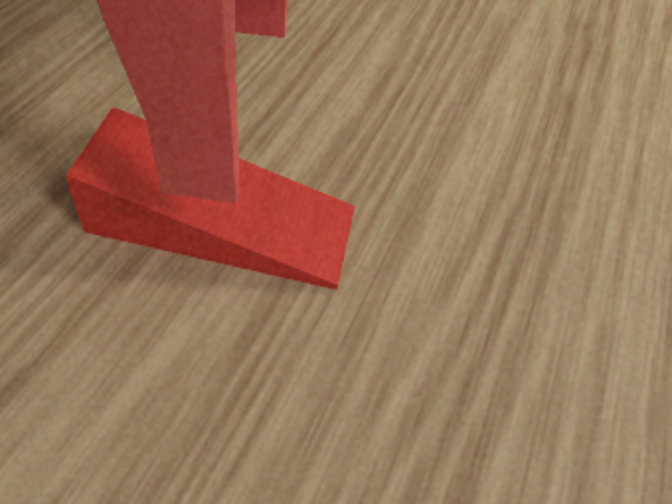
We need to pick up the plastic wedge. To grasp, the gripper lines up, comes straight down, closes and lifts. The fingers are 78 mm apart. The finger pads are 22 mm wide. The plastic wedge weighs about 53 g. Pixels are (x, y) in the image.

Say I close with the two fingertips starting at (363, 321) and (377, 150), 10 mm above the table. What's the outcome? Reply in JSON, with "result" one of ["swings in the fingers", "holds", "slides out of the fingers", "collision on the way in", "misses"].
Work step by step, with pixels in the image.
Way in: clear.
Between the pads: nothing. They close 5 mm short of it.
Answer: {"result": "misses"}
